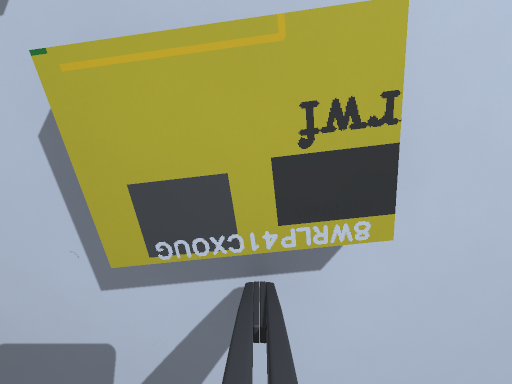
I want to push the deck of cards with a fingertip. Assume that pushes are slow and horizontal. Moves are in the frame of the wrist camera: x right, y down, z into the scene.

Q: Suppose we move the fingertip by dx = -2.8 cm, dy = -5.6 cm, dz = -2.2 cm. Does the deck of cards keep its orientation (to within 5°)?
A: No.

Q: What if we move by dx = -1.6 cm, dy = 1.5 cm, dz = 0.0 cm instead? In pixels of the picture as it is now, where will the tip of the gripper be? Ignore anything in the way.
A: [219, 326]

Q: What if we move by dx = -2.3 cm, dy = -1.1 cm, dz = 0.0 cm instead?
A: [201, 261]
